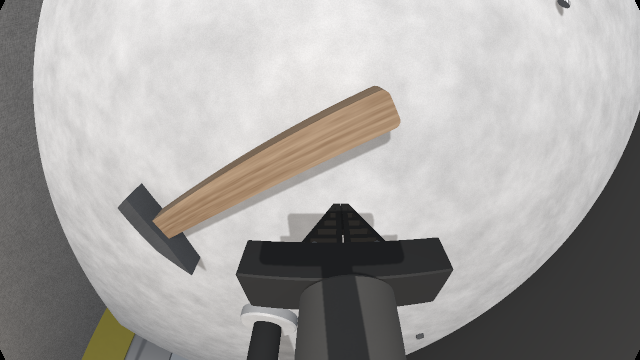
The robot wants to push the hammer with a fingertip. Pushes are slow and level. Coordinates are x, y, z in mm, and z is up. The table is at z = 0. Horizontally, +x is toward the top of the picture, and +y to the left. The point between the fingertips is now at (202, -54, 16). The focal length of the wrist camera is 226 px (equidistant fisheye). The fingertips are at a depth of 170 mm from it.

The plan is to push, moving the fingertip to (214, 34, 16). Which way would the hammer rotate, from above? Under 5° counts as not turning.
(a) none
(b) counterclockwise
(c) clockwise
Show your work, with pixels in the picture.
The push goes from (340, 206) to (227, 190).
In the picture, it goes mostly left.
The center of mass is at (162, 222).
The push's line passes above the center of mass.
Pushing left, above the center of mass, turns it counterclockwise.
Answer: b
